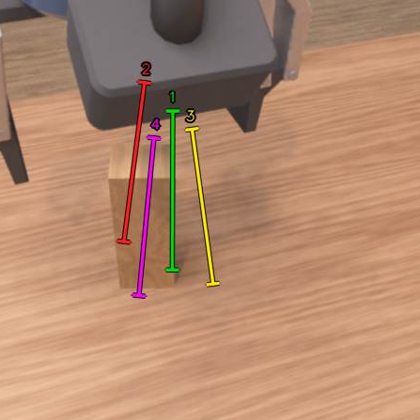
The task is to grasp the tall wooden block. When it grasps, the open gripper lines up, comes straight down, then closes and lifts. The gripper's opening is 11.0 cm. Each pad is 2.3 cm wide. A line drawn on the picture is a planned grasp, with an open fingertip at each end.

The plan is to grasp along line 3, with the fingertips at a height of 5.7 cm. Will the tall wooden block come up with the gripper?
No.
